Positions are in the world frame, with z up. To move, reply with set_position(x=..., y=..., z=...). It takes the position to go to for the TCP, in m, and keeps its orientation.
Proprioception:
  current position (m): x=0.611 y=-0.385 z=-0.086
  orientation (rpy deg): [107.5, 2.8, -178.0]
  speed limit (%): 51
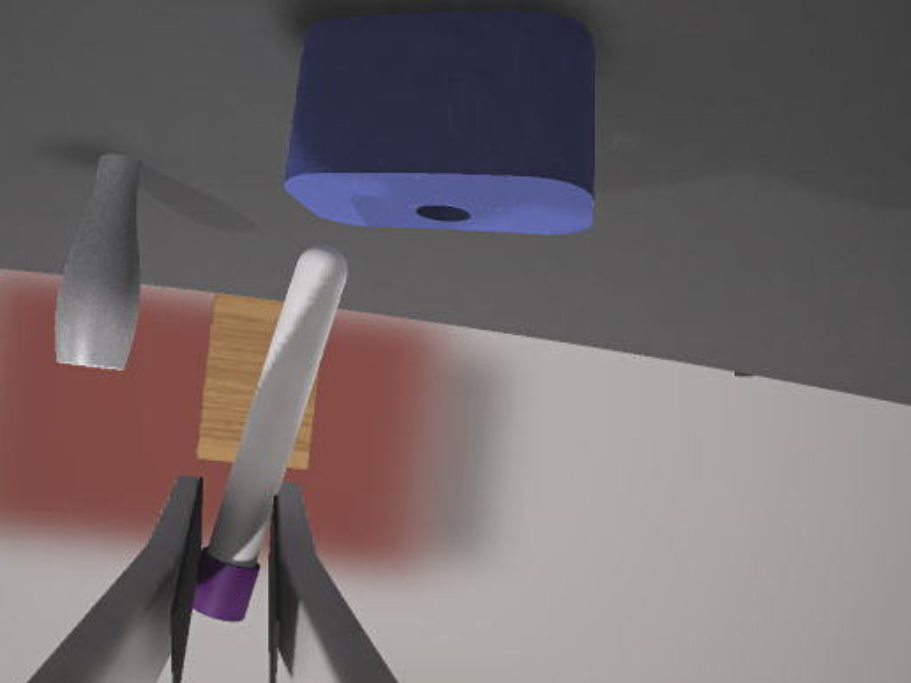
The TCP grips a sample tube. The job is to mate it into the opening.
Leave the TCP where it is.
set_position(x=0.611, y=-0.385, z=-0.086)
